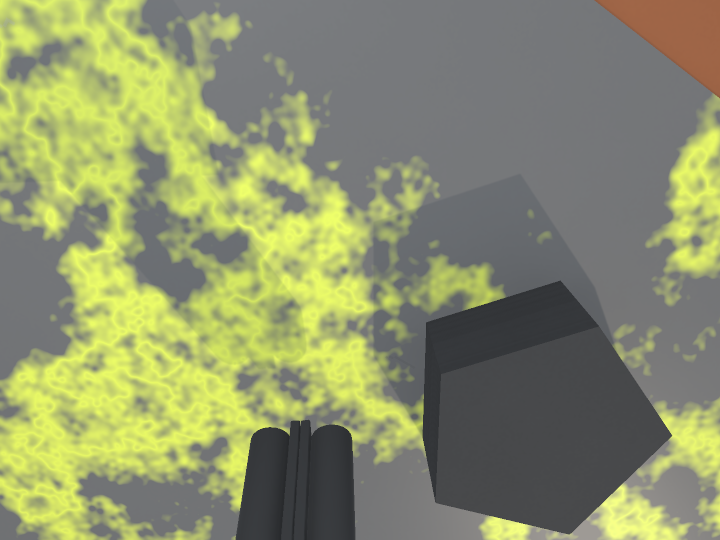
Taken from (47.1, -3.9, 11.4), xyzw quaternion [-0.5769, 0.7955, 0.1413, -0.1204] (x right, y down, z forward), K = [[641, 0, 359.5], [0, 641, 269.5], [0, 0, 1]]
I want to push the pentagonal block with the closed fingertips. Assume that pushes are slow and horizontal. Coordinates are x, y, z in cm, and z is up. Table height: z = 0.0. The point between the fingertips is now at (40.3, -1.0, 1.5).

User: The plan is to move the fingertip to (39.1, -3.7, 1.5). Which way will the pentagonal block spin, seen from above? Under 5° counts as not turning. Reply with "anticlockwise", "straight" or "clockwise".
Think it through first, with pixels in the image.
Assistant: The push goes from (303, 444) to (463, 456).
In the image, it goes mostly right.
The center of mass is at (528, 407). Projected to the push's height, it's at (535, 422).
The push's line passes below the center of mass.
Pushing right, below the center of mass, turns it counterclockwise.
Answer: anticlockwise
